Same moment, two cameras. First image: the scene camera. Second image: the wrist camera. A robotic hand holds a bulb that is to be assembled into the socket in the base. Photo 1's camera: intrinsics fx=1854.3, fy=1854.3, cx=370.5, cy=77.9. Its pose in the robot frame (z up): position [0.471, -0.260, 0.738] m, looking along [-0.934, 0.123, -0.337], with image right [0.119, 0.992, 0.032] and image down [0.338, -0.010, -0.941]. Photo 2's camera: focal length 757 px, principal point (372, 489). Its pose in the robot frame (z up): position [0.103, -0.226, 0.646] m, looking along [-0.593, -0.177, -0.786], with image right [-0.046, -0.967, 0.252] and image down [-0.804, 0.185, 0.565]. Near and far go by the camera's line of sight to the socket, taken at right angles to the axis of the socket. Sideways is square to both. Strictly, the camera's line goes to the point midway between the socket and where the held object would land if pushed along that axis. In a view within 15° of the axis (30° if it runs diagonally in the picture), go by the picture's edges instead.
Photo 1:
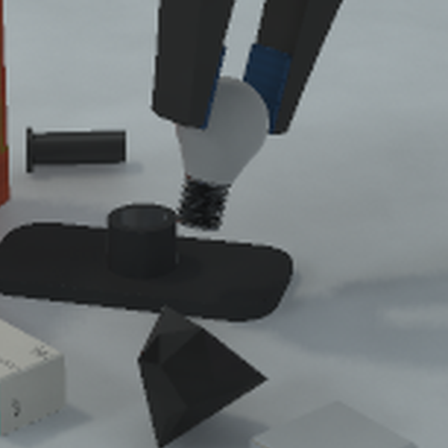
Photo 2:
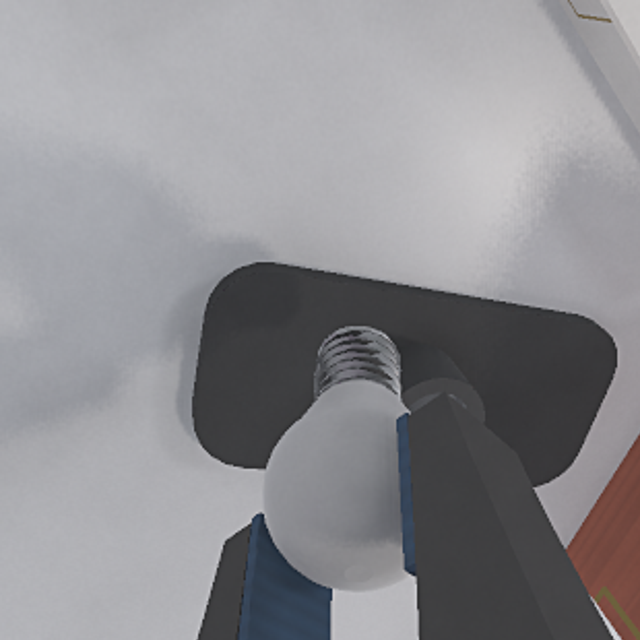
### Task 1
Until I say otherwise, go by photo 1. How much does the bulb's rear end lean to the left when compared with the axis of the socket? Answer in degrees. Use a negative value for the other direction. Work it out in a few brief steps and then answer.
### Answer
Leading end at (196, 225)
30 mm back along its center line: (225, 107)
If it were straight, that would be at (196, 110)
The difference has a component of 29.7 px to the right
At about 4.16 px/mm, that's 29.7 / 4.16 = 7.1 mm
Its rear end leans asin(7.1 / 30) = 14° that way, so its leading end points to the left
=> -14

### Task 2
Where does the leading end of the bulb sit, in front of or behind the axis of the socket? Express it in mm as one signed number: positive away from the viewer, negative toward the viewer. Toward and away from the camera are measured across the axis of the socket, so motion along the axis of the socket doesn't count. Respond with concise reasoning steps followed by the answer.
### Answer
Photo 1: leading end at (196, 225), socket at (142, 217)
Photo 2: leading end at (358, 357), socket at (434, 427)
Let g be the gap along the axis, d the offset away from photo 1's camera, and s the offset to the right in photo 1
s ≈ 13.5 mm
In photo 1 it looks -2.1 mm out along the axis: 0.91 g + 0.41 d - 0.01 s = -2.1
In photo 2 it looks -3.9 mm across the axis (right is positive): -0.47 d - 0.88 s = -3.9
Solving: g = 5.5 mm, d = -17.0 mm
=> -17.0

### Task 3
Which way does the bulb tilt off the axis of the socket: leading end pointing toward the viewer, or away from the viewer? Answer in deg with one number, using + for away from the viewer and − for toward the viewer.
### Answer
-13
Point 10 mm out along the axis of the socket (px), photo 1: (142, 181)
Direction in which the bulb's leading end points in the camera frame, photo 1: [-0.24, 0.97, 0.09]
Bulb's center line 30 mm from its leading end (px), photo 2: (358, 521)
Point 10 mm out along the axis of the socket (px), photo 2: (454, 459)
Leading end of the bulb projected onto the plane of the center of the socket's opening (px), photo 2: (349, 342)
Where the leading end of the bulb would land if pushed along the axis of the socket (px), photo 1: (196, 245)
